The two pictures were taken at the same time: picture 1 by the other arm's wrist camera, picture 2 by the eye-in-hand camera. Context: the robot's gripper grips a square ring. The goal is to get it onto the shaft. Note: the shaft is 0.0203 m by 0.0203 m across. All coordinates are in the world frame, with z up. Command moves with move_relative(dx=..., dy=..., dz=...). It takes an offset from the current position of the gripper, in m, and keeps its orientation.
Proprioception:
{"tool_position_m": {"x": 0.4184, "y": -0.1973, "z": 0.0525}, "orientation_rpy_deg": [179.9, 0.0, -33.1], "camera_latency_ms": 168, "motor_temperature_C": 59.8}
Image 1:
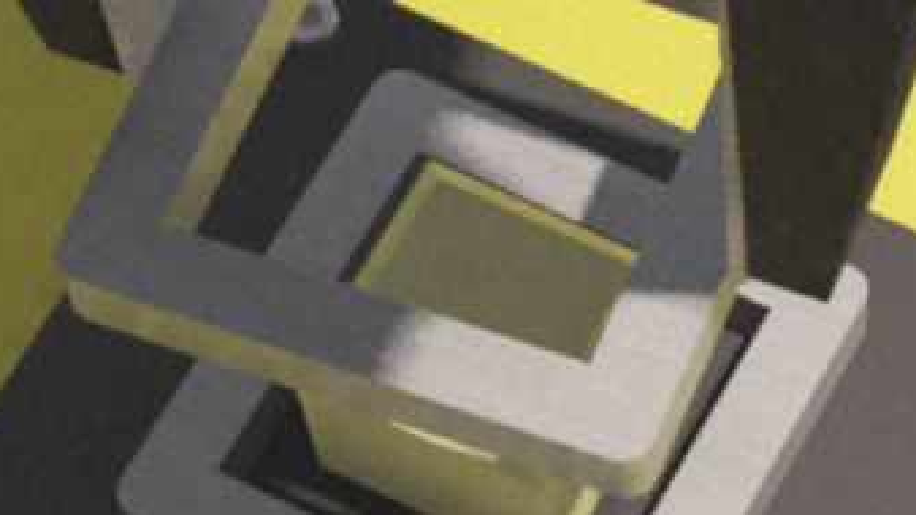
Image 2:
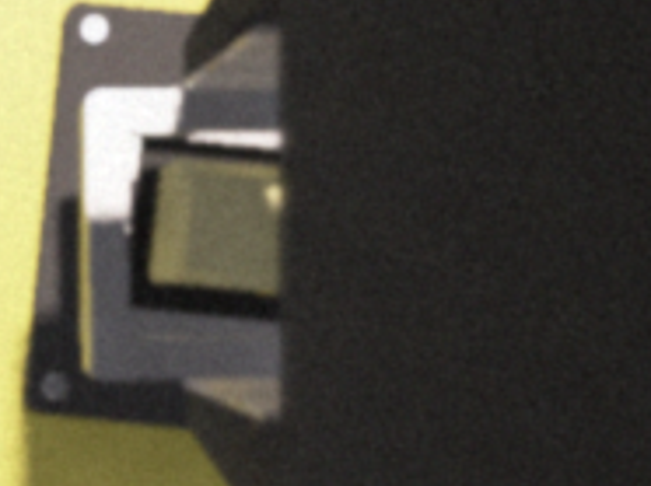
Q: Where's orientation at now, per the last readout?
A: [179.9, 0.0, -33.1]
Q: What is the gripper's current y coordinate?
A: -0.1973 m
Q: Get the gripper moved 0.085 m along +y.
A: move_relative(dx=0.0000, dy=0.0850, dz=0.0000)
